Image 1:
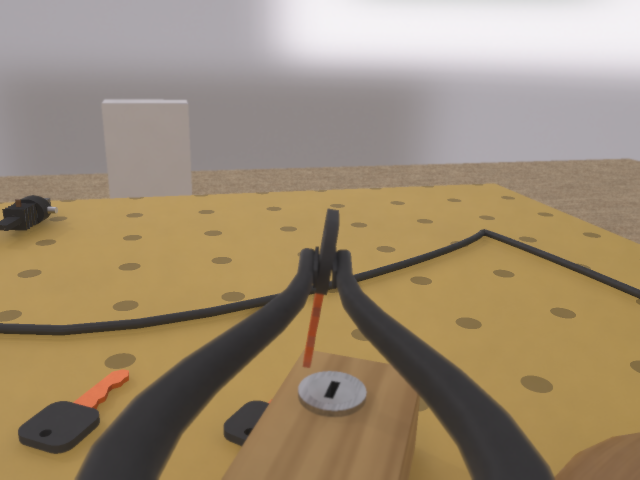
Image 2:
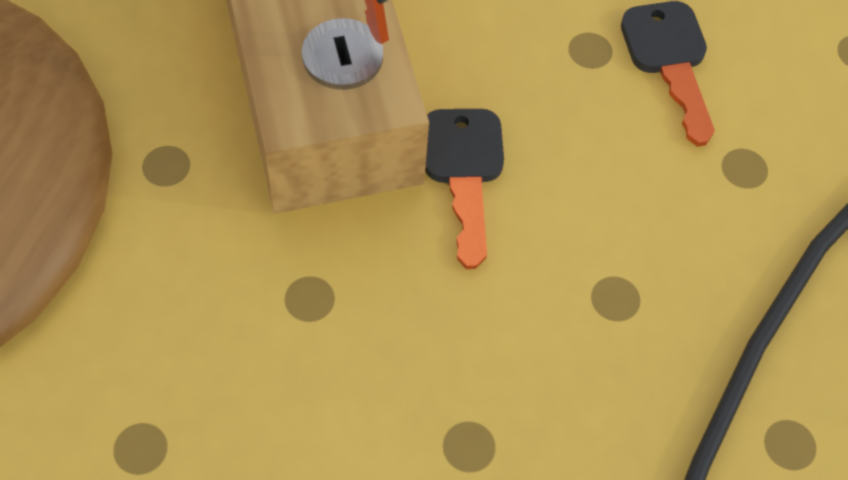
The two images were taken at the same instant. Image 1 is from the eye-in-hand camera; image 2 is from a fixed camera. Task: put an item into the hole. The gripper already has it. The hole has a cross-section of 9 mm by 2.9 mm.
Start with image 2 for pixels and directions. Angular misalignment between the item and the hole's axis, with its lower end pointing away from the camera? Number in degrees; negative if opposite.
5

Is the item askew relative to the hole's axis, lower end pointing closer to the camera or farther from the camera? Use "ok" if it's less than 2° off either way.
farther

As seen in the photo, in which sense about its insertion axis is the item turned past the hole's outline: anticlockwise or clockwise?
anticlockwise

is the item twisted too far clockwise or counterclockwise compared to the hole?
counterclockwise

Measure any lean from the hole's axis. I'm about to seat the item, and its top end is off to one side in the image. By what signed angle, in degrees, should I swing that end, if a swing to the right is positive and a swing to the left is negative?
6°

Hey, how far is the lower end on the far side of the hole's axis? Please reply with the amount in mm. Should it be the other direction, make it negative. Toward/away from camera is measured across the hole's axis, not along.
0.4

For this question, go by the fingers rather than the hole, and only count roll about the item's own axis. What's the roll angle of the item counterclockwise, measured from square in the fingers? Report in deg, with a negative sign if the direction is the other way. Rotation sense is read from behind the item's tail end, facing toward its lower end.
0

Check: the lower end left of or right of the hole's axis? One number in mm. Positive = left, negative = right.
-8.7

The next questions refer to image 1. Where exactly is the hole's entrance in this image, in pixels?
(332, 389)

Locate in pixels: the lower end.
(306, 365)

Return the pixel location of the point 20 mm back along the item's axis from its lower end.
(317, 304)

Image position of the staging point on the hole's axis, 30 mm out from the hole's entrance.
(336, 297)

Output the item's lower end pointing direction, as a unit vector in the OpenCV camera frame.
[-0.16, 0.94, 0.29]

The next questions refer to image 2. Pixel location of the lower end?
(378, 36)

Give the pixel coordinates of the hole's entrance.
(342, 50)

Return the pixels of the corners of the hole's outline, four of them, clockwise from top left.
(333, 37), (344, 35), (352, 64), (340, 66)

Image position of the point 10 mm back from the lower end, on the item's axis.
(374, 13)

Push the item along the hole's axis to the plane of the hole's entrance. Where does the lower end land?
(377, 49)

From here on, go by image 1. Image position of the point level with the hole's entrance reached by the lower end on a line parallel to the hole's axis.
(306, 381)

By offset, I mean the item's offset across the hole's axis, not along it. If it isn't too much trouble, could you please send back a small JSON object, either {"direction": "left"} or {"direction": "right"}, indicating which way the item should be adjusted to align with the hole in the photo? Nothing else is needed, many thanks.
{"direction": "right"}

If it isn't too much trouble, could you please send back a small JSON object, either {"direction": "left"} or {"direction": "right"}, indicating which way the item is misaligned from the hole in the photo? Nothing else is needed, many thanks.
{"direction": "left"}
